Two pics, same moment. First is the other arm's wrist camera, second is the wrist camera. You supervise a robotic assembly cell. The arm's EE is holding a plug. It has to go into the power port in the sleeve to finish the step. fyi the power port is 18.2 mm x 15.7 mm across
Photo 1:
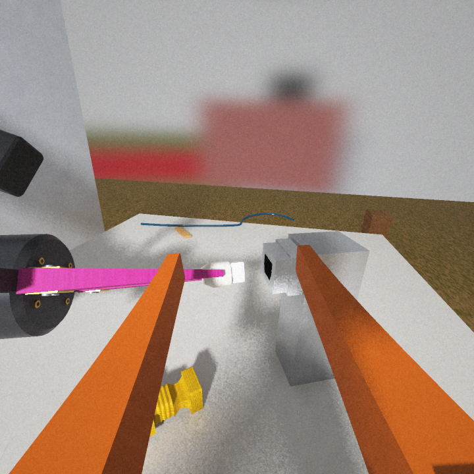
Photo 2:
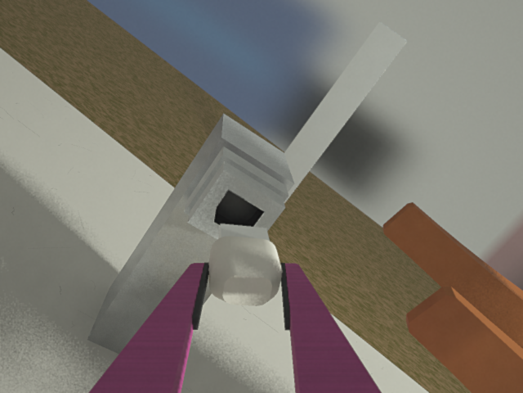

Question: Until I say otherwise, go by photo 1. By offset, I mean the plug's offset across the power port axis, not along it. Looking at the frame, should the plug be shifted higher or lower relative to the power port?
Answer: Higher
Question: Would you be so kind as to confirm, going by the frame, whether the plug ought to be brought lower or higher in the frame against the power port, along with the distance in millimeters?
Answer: Higher, 1.1 mm
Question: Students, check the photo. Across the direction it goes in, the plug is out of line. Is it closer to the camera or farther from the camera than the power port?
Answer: Closer
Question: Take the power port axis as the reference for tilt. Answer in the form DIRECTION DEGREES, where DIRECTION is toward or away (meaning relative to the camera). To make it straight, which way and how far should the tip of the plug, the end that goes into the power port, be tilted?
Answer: toward 4
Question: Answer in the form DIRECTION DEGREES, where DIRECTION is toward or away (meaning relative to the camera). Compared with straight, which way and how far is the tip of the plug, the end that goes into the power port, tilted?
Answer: away 4
